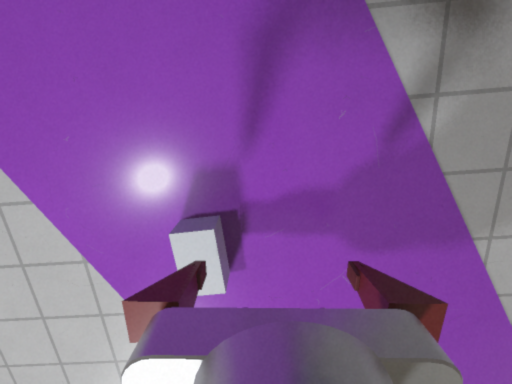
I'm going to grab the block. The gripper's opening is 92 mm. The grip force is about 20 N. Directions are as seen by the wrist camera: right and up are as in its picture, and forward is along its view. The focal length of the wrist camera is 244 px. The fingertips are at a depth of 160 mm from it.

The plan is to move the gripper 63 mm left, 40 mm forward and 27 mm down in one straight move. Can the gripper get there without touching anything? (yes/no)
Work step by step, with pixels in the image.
Path of the gripper's tip: (276, 268) to (195, 285)
Height above the table: 46 mm to 17 mm
Nothing is in the way.
Answer: yes

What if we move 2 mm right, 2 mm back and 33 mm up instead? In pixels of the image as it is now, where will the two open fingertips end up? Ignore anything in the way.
(209, 218) and (351, 218)

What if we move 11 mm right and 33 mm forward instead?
(229, 255) and (345, 255)

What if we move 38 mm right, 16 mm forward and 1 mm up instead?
(263, 259) and (391, 259)

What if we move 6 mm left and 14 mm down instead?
(197, 288) and (337, 289)
